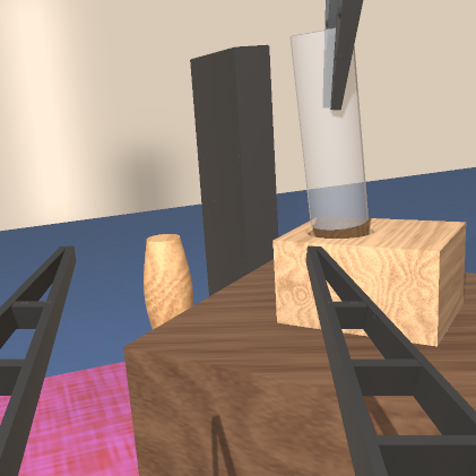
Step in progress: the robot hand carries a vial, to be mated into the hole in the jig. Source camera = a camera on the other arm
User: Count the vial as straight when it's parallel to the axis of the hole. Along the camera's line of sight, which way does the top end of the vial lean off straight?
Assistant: Toward the camera
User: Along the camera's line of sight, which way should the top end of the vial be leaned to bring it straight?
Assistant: Away from the camera
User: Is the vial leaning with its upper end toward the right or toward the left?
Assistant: Its upper end is leaning toward the left.
